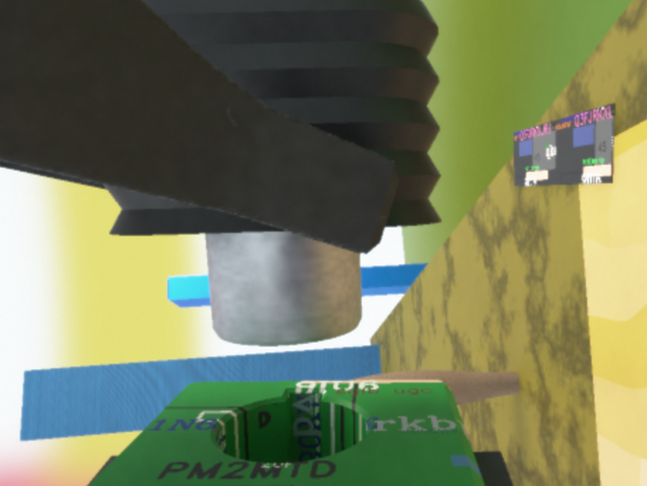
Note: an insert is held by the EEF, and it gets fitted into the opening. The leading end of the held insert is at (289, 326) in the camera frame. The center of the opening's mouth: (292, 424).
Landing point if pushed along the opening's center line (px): (292, 417)

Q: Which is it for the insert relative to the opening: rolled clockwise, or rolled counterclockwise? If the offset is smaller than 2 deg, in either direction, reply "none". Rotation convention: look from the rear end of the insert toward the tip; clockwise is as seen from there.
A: none
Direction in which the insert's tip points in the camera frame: [0.03, 0.99, 0.15]
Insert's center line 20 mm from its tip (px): (282, 204)
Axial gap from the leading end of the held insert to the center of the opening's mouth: 0.016 m
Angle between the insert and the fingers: 69.6 deg

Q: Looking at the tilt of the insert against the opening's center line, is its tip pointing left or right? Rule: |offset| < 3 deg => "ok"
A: ok

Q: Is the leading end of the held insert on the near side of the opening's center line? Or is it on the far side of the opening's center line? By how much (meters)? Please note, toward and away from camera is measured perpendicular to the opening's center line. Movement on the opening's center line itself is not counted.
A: Far side, 0.003 m

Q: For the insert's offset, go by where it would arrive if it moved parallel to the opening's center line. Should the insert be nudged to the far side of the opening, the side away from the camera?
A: No

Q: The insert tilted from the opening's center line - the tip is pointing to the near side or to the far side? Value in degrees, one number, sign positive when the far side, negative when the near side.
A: -0.3
